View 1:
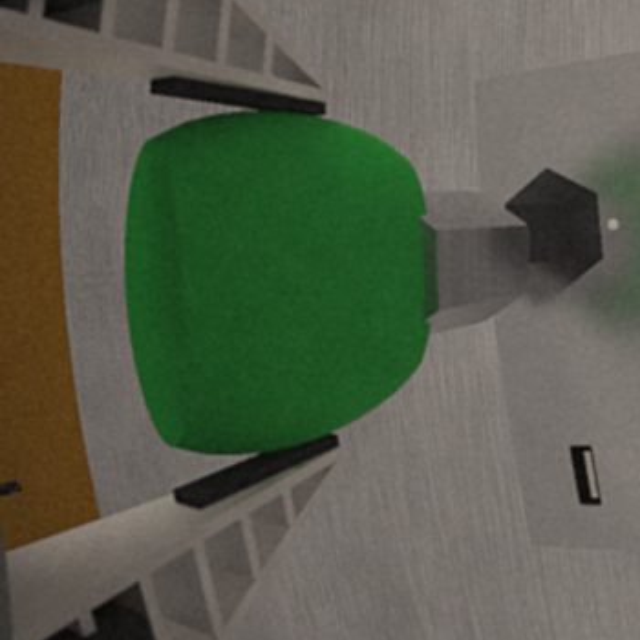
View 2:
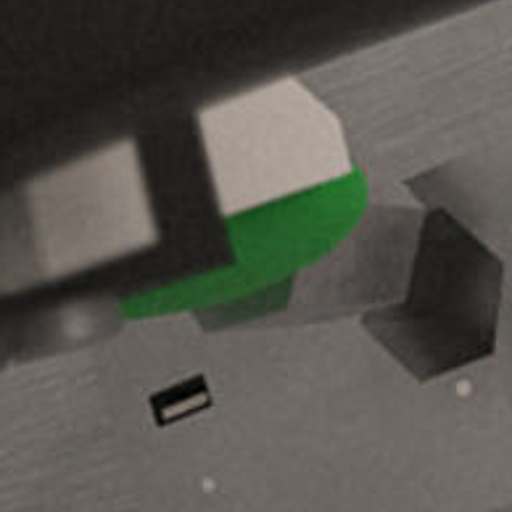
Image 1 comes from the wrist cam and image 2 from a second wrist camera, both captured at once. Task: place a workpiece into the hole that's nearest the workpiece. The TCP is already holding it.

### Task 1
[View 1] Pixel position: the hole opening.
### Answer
(552, 230)
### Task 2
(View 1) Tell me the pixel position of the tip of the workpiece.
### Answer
(485, 256)
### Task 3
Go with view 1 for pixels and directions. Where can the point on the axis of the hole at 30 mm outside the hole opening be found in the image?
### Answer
(462, 237)
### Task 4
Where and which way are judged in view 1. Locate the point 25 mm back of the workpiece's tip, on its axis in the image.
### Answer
(401, 266)
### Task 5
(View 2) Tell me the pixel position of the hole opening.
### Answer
(430, 295)
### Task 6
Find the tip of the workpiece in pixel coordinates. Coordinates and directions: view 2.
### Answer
(352, 233)
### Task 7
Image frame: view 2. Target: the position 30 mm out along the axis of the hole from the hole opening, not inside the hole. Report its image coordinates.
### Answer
(314, 302)
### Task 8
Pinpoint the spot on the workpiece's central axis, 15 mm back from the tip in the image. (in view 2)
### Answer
(291, 230)
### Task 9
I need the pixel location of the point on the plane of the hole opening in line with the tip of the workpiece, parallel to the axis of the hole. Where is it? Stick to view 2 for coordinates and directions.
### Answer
(385, 234)
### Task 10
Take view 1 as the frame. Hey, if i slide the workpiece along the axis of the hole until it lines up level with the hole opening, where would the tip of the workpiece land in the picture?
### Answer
(510, 253)
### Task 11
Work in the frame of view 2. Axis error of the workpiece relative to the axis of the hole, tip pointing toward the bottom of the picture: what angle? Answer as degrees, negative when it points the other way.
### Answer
0.0
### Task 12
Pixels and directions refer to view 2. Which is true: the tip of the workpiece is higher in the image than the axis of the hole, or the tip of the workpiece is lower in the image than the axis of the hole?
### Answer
Higher
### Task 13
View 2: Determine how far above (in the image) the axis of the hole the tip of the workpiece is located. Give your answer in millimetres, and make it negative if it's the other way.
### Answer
8.3
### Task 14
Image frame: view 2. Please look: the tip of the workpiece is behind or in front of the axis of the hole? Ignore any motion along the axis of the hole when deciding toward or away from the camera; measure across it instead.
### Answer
Behind
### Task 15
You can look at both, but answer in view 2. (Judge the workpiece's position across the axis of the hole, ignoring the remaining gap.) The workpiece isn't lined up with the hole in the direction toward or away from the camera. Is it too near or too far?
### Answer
Too far
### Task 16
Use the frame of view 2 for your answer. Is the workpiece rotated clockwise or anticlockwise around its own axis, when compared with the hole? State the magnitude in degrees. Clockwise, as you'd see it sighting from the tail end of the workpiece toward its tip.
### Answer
5.7° clockwise
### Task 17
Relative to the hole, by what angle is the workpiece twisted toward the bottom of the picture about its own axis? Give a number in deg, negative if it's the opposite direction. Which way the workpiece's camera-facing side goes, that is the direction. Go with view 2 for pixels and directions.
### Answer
5.7
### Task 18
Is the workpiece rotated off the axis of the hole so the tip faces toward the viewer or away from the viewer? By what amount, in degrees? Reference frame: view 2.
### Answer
0.0°
